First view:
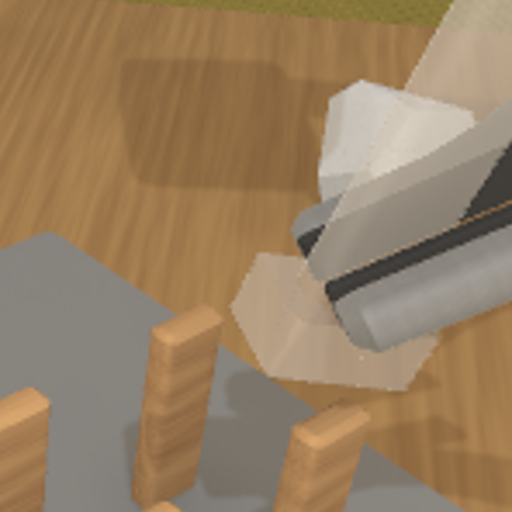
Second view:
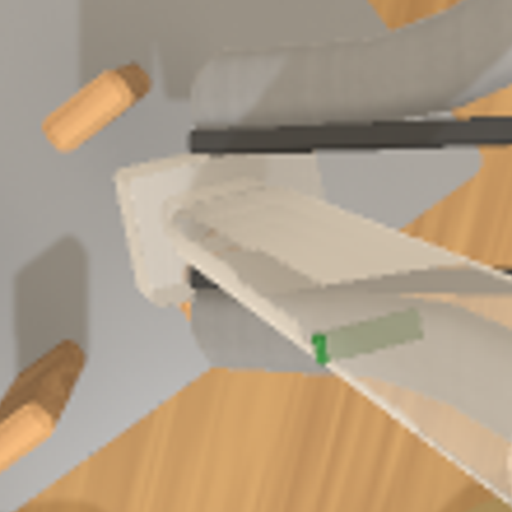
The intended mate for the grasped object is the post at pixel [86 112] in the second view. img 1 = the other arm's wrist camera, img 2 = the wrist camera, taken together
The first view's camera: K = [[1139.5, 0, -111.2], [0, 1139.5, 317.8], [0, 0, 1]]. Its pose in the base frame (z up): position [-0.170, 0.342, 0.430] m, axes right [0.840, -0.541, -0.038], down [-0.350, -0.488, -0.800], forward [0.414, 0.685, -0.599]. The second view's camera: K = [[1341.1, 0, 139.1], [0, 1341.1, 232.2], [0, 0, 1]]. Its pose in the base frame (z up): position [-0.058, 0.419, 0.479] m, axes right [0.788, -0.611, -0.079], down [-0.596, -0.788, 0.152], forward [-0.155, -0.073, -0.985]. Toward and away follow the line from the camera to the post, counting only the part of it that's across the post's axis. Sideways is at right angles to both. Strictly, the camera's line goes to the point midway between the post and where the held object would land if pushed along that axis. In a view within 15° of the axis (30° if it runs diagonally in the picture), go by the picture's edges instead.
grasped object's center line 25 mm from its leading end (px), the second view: (285, 250)
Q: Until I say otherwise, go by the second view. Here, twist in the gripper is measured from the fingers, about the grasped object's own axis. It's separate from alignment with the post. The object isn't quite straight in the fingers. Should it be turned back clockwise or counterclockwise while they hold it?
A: It should be turned back clockwise, 13.5 degrees.
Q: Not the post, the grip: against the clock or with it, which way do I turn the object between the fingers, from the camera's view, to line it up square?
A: with
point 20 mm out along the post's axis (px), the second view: (59, 127)
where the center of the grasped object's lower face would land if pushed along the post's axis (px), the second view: (213, 206)
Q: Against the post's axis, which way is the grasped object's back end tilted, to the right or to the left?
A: right
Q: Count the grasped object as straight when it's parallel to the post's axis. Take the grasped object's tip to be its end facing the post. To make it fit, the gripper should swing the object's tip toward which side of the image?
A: Right
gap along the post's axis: 3.1 mm
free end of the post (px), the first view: (188, 318)
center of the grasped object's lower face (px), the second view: (212, 210)
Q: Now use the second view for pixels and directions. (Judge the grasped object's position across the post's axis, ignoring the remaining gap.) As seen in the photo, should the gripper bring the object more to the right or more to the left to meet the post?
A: It should bring it more to the left.
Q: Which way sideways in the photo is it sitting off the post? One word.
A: right
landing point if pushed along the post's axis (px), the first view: (310, 369)
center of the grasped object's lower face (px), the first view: (315, 349)
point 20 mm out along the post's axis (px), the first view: (208, 184)
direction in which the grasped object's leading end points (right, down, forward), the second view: [-0.19, -0.15, 0.97]
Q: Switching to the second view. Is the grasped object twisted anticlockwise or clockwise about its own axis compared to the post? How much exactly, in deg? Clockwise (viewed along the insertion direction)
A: clockwise, 26.0°
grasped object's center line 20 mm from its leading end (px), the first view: (398, 212)
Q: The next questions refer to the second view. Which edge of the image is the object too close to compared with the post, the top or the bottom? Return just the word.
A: bottom
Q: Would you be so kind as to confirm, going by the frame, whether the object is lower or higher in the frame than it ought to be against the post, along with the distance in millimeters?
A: Lower, 9.8 mm
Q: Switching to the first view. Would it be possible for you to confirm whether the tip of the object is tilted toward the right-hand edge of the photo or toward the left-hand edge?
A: It is tilted toward the left-hand edge.
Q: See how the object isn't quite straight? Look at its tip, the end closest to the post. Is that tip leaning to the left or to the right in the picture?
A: Left
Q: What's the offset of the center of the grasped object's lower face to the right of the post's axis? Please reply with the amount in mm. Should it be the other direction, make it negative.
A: 15.5
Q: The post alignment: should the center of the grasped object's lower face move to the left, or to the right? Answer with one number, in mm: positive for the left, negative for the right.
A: 15.5
